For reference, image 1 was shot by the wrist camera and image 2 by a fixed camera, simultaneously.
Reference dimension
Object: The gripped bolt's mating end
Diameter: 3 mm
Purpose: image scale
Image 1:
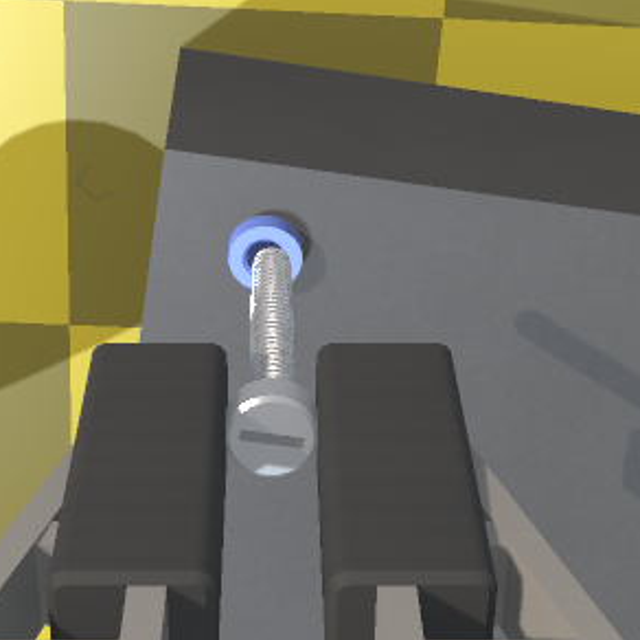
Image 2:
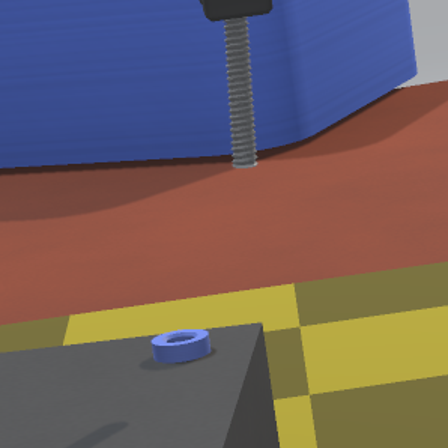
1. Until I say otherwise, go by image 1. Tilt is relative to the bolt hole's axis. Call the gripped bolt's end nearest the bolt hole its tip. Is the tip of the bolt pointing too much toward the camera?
No

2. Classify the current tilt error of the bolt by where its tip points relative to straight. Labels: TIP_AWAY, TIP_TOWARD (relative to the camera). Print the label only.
TIP_AWAY

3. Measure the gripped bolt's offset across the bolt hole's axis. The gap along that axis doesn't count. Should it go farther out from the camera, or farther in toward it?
Farther out from the camera, 10.2 mm.

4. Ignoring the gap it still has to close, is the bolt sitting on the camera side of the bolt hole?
Yes
